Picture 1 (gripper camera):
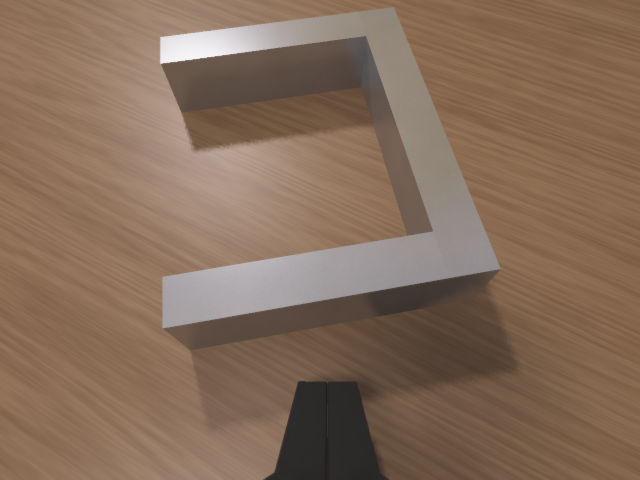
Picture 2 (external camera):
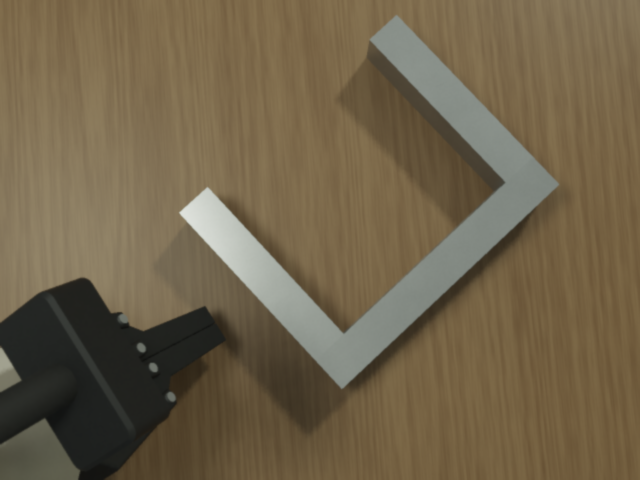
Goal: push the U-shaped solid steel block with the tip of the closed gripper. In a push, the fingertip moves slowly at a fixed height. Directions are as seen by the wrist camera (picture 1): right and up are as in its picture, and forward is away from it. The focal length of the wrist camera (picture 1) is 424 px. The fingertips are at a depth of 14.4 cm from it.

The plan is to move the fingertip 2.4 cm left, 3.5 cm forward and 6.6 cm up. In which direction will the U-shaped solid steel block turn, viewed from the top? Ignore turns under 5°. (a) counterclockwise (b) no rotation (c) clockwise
c
